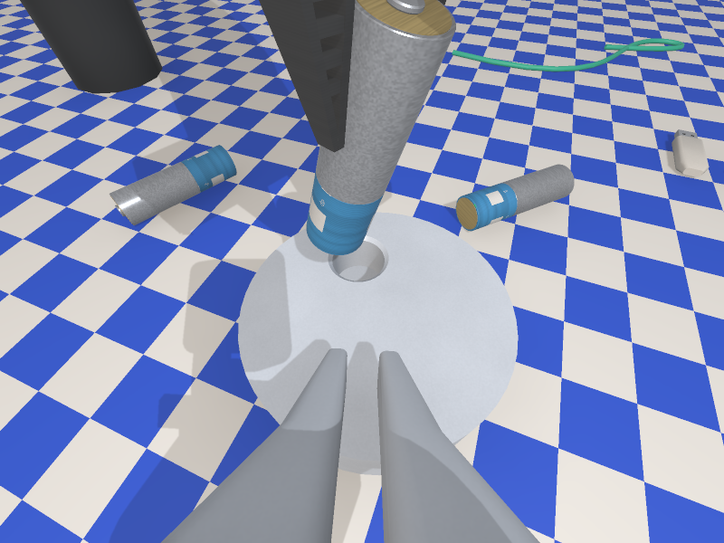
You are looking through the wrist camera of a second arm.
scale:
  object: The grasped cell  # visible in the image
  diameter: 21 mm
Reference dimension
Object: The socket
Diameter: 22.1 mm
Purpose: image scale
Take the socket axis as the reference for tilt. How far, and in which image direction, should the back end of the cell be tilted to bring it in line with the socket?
14° to the left
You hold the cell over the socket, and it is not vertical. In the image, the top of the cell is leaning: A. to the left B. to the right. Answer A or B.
B
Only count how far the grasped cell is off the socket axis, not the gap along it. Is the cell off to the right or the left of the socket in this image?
The left
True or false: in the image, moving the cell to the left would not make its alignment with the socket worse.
False
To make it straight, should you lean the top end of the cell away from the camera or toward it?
away
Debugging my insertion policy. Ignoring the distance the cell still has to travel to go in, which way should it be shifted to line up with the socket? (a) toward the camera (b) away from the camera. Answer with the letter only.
b
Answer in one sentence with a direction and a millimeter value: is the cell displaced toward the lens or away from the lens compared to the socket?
It is displaced 5 mm toward the lens.
